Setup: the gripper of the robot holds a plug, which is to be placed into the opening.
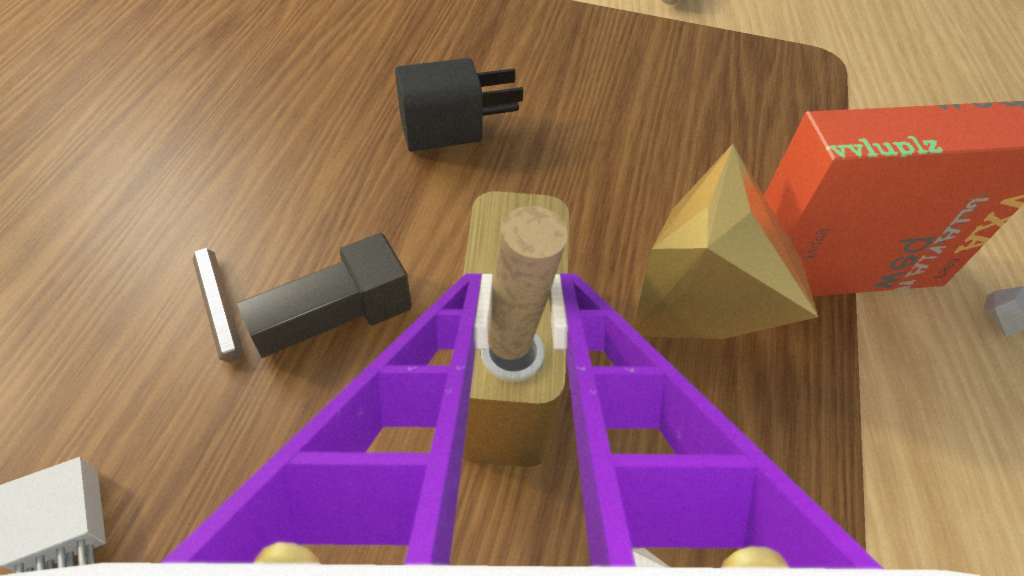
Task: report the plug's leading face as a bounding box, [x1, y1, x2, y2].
[487, 321, 531, 359]

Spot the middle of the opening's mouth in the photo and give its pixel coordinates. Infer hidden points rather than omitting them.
(513, 350)

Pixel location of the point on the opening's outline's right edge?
(537, 352)

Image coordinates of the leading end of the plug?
(509, 340)

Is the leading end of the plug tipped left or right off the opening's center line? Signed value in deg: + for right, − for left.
-4

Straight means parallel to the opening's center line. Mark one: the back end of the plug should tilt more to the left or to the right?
left

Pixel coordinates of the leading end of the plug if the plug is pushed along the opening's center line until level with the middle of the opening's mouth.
(507, 369)

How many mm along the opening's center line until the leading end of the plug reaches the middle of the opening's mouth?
14.6 mm

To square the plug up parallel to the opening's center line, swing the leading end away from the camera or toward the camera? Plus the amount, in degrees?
toward, 1 deg

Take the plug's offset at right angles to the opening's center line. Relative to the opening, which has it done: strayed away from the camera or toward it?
toward

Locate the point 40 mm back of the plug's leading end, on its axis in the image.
(533, 239)

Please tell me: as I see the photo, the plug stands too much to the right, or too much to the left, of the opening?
Too much to the left

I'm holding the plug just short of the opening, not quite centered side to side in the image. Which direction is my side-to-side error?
Leftward.

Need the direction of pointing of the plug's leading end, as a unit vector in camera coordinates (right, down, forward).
[-0.12, 0.56, 0.82]

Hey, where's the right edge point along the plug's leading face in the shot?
(531, 343)
